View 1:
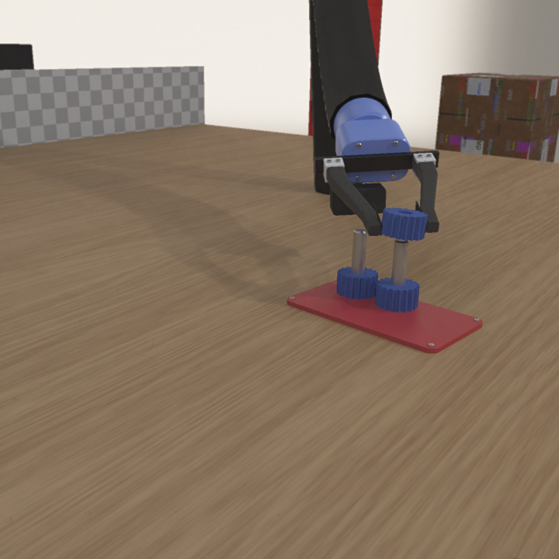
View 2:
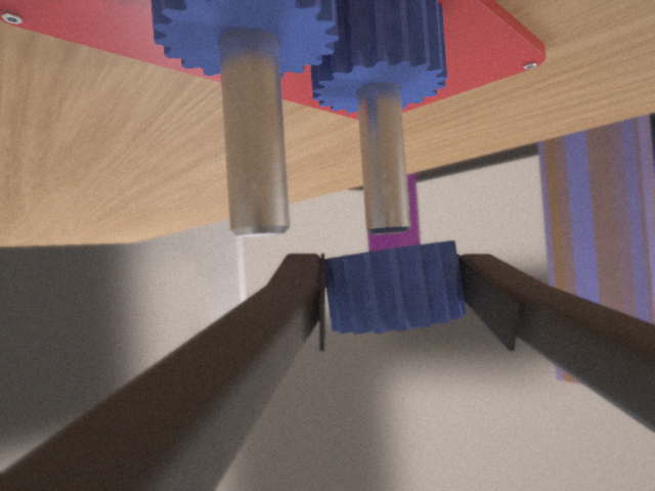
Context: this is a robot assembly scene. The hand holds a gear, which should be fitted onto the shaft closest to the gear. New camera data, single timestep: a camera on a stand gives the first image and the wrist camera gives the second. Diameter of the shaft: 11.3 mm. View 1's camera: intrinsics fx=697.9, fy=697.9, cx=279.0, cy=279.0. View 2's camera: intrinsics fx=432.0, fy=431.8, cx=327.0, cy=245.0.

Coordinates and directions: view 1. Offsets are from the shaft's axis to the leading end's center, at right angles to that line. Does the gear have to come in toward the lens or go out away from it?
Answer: out

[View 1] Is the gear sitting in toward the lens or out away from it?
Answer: in

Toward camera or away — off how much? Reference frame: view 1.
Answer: 1.9 mm toward the camera.

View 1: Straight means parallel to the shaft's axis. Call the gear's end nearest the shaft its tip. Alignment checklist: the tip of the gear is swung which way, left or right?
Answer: left

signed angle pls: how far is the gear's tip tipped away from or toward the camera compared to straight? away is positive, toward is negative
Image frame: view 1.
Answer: -2°

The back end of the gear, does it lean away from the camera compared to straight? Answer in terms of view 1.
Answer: Yes
